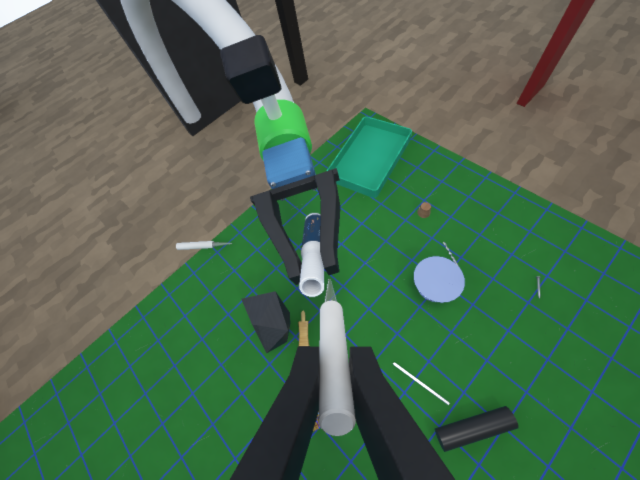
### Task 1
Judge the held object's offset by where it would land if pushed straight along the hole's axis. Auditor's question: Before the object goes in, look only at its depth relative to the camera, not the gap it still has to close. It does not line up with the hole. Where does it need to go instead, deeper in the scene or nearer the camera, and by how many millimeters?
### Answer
Deeper in the scene, 8 mm
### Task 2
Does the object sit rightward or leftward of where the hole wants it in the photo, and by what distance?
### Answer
Rightward, 13 mm
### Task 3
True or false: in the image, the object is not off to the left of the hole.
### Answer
True
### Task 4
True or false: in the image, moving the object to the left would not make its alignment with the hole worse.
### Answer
True
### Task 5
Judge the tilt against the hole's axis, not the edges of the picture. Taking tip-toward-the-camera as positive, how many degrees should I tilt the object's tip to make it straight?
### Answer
9 degrees
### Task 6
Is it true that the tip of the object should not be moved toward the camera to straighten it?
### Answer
No
